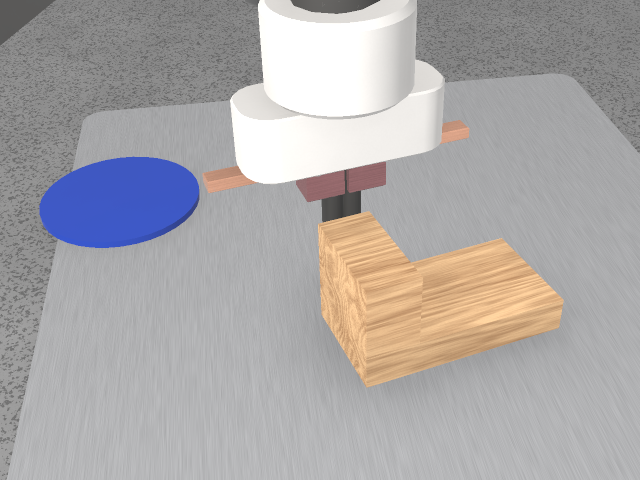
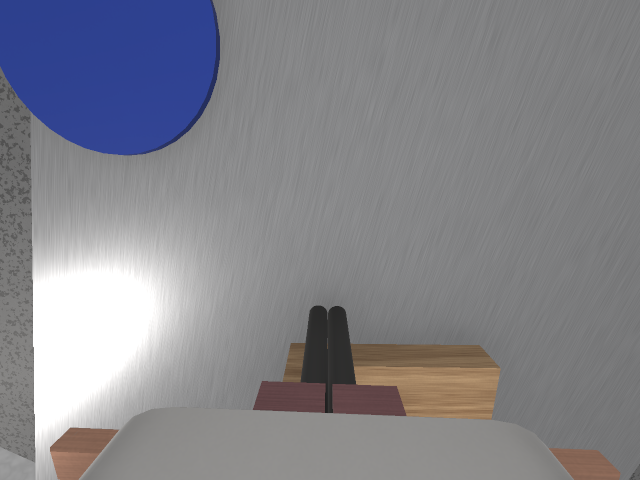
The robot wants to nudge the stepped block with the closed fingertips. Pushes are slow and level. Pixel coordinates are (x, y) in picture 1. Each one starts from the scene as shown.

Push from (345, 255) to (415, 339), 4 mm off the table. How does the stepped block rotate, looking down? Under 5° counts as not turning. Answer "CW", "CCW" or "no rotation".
CCW

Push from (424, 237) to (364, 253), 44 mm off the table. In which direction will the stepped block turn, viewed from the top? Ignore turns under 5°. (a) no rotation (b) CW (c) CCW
c

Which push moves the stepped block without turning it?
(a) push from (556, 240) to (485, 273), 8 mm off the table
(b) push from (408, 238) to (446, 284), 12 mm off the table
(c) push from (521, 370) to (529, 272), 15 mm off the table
(a)

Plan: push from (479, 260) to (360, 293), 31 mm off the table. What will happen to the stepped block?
It slides along with almost no turn.

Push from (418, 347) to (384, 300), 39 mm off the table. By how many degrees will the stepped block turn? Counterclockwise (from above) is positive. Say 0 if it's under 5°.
-12

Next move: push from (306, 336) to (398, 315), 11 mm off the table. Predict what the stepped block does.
It slides along with almost no turn.

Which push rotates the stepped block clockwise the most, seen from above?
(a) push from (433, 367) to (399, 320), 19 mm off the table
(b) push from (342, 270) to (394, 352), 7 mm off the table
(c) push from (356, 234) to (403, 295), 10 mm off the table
(a)

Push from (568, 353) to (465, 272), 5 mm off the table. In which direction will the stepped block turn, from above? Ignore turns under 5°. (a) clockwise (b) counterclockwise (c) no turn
b

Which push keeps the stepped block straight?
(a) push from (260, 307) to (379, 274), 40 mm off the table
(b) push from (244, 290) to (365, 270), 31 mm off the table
(a)

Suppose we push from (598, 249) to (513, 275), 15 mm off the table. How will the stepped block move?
It slides along with almost no turn.

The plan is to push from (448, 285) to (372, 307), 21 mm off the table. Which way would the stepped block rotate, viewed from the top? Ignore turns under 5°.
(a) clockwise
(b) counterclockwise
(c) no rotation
c
